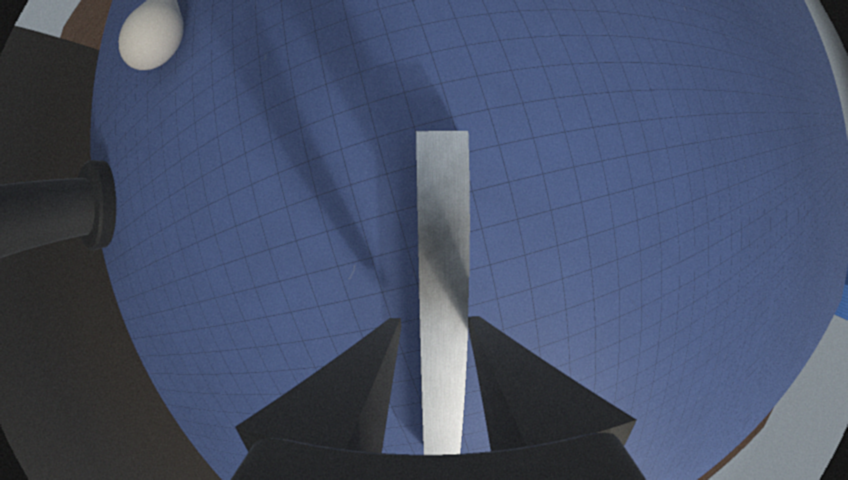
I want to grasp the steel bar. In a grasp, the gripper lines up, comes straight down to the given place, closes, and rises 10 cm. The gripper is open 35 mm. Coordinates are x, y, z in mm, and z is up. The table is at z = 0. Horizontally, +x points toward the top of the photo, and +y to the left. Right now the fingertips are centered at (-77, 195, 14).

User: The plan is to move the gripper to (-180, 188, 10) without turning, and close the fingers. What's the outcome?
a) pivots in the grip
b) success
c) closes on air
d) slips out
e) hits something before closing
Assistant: a

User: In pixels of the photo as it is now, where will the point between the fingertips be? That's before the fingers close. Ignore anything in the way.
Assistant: (442, 445)

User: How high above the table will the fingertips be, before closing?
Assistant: 10 mm
